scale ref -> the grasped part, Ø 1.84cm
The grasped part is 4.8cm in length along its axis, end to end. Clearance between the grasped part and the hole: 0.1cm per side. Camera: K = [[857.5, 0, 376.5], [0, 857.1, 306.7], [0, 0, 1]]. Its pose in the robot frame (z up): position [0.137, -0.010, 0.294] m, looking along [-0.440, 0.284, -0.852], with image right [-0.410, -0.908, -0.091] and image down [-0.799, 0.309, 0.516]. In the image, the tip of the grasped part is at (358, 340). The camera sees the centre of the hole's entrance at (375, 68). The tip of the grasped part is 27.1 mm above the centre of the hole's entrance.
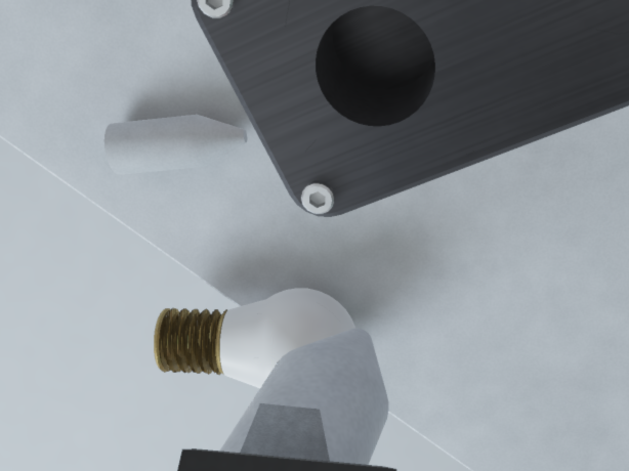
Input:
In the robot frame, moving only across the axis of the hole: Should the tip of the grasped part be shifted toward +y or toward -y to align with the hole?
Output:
-y
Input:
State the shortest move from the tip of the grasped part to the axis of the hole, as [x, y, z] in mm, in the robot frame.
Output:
[33.6, -15.4, 0.0]
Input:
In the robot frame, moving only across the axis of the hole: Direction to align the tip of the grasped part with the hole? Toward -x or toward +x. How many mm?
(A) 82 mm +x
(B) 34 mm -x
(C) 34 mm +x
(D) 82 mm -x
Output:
C
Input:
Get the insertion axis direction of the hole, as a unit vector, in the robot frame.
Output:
[0.00, 0.00, -1.00]
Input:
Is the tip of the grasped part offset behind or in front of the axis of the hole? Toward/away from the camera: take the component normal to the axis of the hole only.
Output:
Behind
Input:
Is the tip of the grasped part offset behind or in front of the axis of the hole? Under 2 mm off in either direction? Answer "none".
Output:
Behind
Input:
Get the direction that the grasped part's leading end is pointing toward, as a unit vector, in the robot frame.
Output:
[-0.09, -0.14, -0.99]
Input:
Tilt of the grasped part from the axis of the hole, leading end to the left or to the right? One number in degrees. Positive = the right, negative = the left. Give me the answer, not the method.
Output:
9.4
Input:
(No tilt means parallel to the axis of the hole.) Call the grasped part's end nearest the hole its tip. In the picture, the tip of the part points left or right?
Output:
right
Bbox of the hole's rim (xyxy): [315, 5, 435, 126]
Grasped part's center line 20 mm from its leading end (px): (321, 411)
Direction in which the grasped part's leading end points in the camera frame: [0.25, -0.48, 0.84]
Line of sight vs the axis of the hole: 16.5°
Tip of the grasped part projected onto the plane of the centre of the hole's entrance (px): (374, 262)
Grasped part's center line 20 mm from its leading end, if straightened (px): (343, 416)
